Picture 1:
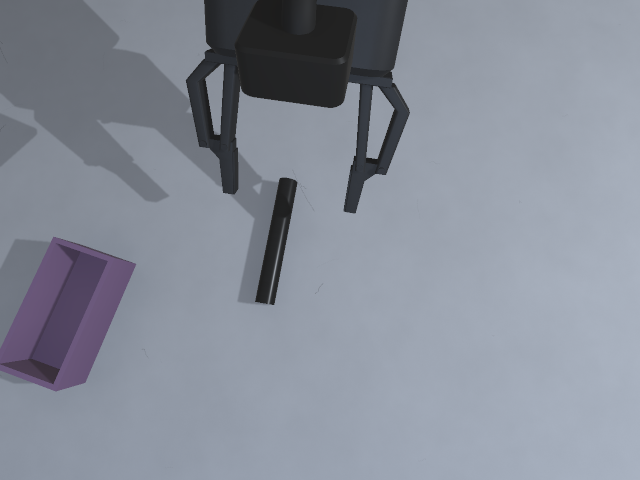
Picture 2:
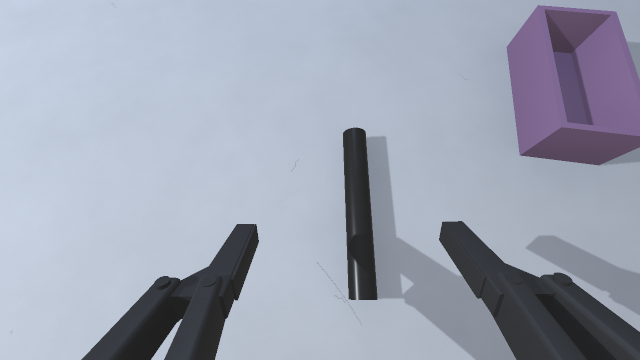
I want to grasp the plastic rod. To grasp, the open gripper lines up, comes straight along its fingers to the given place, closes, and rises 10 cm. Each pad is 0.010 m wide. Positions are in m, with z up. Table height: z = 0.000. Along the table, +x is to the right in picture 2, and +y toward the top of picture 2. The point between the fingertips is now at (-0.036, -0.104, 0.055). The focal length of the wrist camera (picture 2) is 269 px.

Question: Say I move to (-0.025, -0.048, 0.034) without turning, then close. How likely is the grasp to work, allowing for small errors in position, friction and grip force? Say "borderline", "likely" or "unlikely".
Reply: unlikely

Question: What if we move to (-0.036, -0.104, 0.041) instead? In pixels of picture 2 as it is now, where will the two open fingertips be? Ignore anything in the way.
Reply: (264, 238) and (429, 236)

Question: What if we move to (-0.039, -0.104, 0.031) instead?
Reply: (264, 241) and (419, 239)

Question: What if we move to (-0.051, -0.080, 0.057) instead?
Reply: (229, 182) and (402, 180)

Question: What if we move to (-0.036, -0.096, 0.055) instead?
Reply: (259, 217) and (437, 215)

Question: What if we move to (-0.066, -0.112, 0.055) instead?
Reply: (190, 251) and (375, 249)

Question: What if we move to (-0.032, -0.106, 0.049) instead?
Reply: (269, 240) and (446, 238)

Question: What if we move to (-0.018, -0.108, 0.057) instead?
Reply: (296, 241) and (486, 239)

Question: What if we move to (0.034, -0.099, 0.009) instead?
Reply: (389, 238) and (525, 236)
